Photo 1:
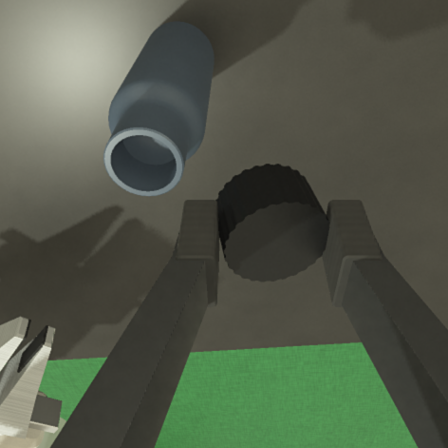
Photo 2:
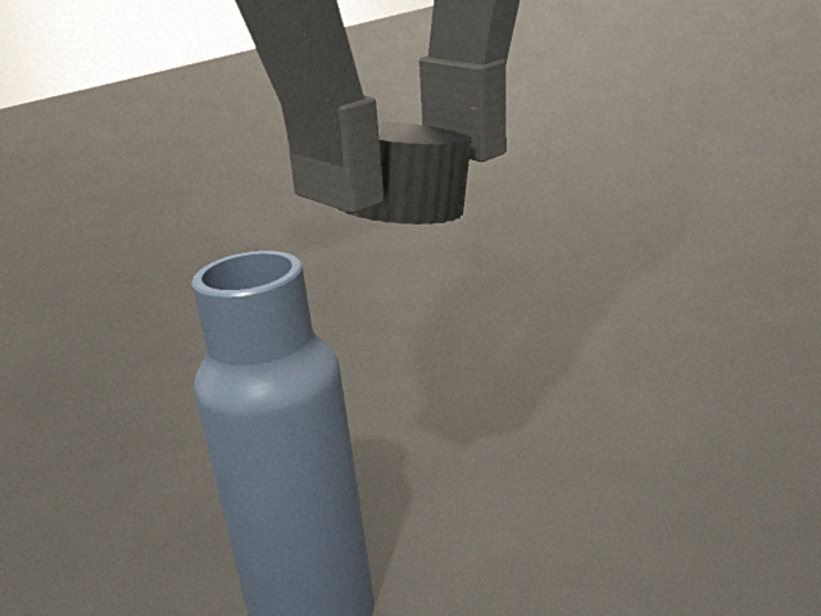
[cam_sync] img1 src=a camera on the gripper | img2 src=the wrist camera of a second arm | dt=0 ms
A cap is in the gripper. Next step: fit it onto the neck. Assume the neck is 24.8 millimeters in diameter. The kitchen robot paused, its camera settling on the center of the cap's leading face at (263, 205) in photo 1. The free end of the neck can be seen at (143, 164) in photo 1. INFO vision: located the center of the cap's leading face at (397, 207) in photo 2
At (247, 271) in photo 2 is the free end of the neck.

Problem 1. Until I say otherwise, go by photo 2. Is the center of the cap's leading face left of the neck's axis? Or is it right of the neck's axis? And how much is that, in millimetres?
right, 37 mm

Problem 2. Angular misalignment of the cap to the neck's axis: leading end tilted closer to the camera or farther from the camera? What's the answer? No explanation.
closer

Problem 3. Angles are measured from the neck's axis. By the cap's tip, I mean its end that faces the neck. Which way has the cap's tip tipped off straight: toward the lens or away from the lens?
Toward the lens, by 4°.

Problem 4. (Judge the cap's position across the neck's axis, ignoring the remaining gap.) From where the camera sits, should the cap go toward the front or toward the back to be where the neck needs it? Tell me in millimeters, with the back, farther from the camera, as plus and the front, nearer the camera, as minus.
-13 mm

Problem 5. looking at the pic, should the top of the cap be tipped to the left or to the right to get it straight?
left

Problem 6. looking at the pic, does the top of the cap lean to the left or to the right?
right
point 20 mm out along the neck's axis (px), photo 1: (130, 203)
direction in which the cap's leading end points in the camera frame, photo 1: [-0.20, -0.64, 0.75]
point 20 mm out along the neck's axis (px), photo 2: (230, 185)
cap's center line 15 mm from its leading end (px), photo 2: (403, 144)
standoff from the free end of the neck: 6 mm
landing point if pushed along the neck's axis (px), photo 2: (400, 229)
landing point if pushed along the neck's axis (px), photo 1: (262, 194)

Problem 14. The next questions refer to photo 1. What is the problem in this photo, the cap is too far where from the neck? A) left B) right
B

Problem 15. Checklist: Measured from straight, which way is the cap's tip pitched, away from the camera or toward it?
The tip is pitched 2° toward the camera.

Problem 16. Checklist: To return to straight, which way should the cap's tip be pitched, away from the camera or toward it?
The tip should be pitched 2° away from the camera.

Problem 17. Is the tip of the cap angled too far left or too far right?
Too far left

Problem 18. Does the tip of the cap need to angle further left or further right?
Further right
